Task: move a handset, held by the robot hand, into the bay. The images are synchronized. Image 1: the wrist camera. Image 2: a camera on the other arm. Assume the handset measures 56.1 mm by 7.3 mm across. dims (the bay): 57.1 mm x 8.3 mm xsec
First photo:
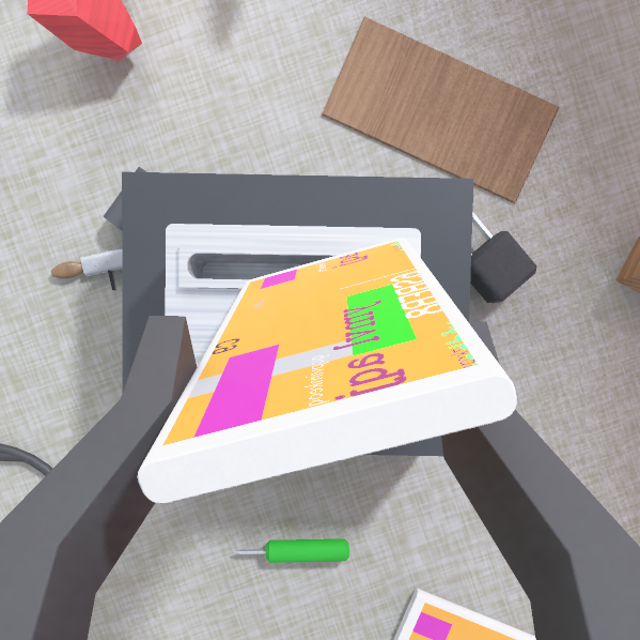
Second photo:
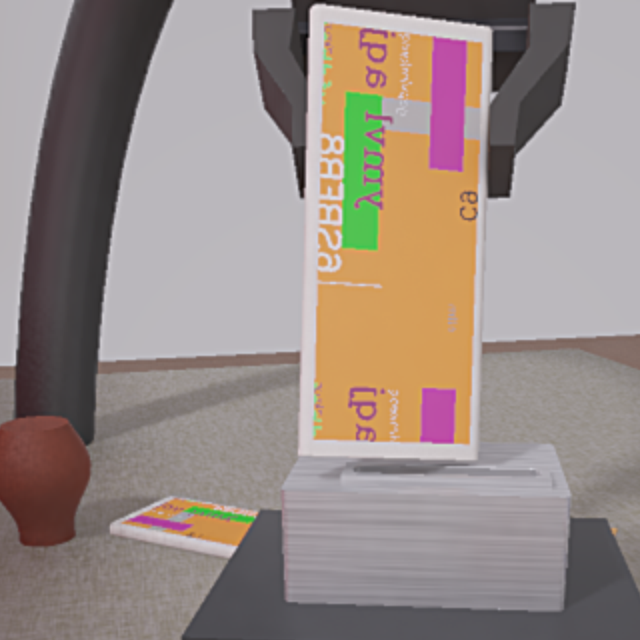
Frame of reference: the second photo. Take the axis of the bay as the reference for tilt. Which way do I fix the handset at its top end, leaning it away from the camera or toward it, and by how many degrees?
Toward the camera, 16°
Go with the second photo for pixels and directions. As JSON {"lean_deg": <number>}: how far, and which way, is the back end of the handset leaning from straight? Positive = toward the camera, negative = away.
{"lean_deg": -16}
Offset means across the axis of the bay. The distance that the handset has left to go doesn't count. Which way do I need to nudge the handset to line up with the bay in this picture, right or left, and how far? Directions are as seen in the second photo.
Right, 17.3 mm
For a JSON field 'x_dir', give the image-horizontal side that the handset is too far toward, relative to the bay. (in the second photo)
left
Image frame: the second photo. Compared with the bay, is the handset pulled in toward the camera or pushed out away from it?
Pushed out
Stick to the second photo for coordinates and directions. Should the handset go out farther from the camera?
No
